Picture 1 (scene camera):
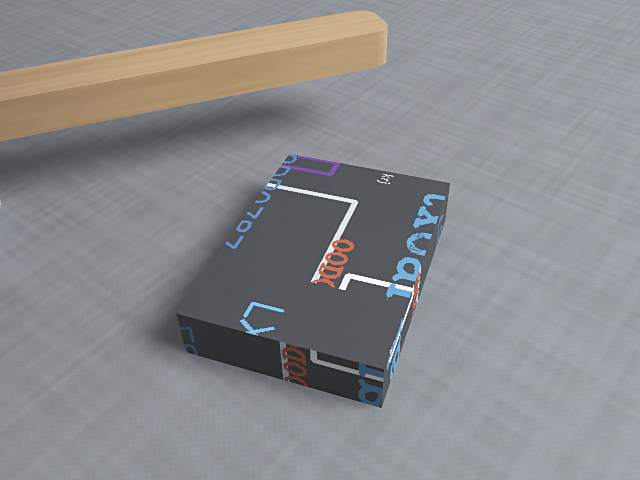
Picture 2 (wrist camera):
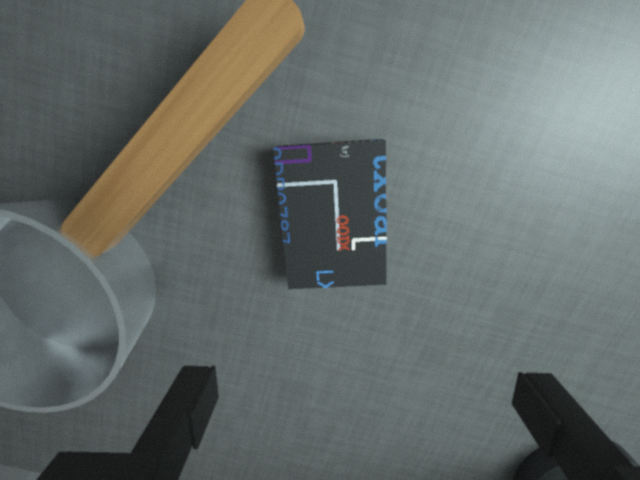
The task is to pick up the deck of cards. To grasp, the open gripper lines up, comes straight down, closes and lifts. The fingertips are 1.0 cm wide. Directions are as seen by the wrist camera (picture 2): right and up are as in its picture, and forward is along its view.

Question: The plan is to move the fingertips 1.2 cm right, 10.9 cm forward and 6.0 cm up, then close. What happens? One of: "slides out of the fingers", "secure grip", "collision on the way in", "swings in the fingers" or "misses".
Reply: collision on the way in

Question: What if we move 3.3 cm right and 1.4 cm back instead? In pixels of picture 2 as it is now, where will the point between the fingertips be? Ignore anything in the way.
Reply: [518, 409]

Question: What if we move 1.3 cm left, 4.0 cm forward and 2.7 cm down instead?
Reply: [315, 414]

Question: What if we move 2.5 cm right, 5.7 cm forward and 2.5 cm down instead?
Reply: [405, 389]

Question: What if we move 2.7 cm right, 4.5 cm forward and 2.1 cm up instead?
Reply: [418, 283]

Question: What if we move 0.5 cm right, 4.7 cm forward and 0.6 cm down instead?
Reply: [362, 350]

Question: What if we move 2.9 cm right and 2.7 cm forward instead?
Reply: [440, 352]

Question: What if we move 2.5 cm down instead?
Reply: [364, 477]
